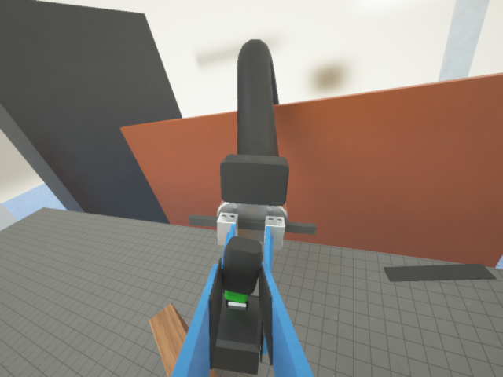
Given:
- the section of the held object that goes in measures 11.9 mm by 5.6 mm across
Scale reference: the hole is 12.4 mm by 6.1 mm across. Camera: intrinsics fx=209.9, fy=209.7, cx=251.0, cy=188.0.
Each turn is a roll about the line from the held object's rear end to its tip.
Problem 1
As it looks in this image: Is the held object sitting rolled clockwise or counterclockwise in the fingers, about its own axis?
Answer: Clockwise
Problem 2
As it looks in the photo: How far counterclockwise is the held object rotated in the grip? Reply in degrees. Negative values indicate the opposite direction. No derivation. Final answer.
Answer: -12
